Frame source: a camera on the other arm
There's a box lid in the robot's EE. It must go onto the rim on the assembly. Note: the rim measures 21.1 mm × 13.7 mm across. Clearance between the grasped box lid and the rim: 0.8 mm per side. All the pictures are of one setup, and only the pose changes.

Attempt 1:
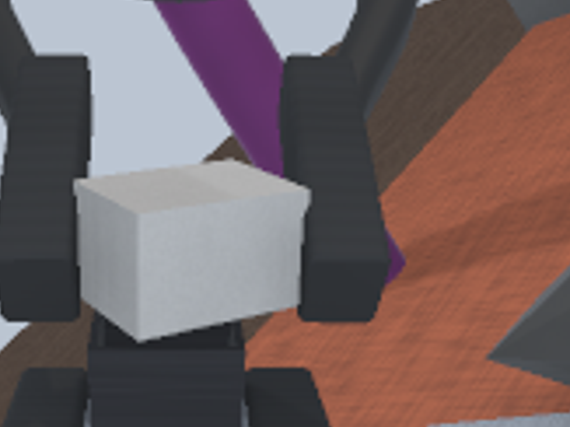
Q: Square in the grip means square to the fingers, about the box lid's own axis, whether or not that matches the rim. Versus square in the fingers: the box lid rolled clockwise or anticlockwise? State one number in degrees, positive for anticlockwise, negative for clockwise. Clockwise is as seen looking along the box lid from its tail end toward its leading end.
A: 30

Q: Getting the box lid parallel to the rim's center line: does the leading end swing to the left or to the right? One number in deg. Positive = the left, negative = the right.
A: -1

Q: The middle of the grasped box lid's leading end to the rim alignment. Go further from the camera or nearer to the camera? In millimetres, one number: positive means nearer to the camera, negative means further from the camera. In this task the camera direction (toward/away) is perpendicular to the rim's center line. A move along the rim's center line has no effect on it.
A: 0.3

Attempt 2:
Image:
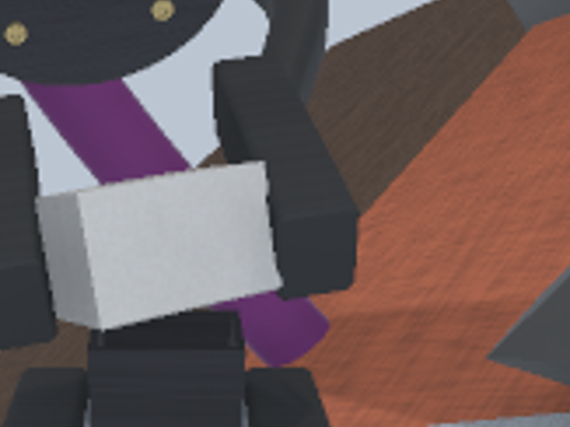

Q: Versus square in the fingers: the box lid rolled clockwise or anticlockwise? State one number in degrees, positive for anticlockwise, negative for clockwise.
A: 20

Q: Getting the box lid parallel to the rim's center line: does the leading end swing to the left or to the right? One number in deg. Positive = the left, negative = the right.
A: 9

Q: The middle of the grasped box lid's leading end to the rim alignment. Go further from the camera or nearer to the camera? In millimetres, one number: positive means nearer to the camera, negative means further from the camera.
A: -4.4

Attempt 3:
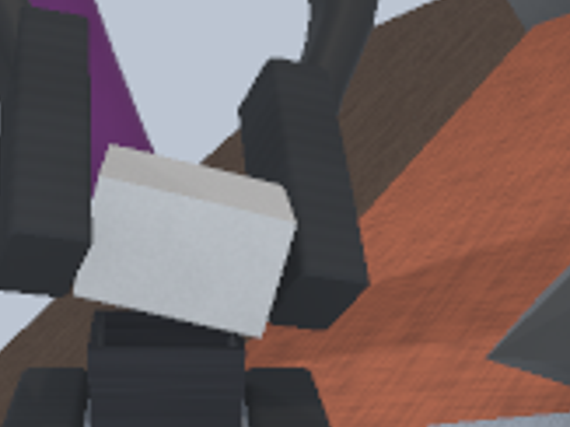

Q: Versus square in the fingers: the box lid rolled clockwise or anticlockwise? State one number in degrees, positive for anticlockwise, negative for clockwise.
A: -15

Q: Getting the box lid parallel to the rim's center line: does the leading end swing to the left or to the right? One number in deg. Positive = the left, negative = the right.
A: -14

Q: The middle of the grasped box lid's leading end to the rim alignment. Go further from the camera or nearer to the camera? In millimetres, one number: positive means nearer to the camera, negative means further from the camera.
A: 2.6

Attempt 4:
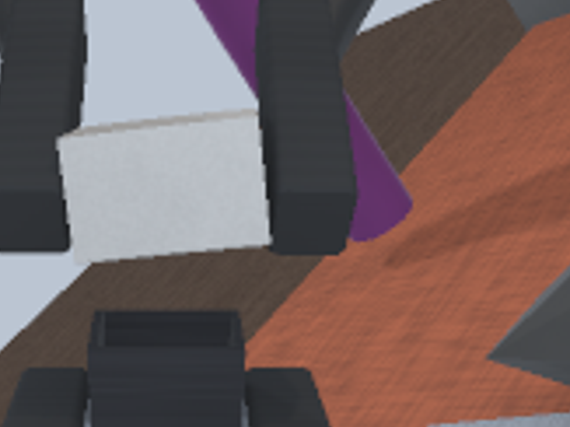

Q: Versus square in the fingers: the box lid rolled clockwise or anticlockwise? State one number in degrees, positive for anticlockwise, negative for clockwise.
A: -3

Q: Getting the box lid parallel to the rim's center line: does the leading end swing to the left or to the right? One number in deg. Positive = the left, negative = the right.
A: 7

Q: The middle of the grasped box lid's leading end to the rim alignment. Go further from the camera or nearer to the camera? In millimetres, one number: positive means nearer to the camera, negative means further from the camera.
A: 3.7

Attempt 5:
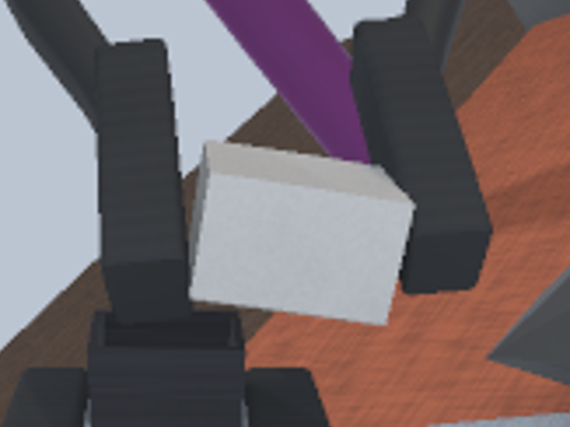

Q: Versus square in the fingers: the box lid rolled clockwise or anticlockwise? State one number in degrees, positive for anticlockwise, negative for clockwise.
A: 0

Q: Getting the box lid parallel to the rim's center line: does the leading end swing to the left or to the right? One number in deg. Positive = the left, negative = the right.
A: -8

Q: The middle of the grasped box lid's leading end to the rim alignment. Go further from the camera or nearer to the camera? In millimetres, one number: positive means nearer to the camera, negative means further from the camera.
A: -0.8

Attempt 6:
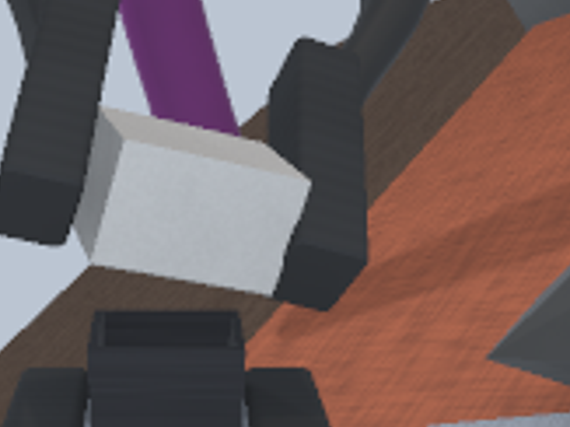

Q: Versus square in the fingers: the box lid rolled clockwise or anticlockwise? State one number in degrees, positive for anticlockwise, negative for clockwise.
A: 10

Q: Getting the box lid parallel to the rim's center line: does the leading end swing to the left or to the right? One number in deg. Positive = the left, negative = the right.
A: -16

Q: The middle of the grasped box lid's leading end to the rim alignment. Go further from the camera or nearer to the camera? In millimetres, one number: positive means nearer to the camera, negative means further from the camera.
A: 2.6
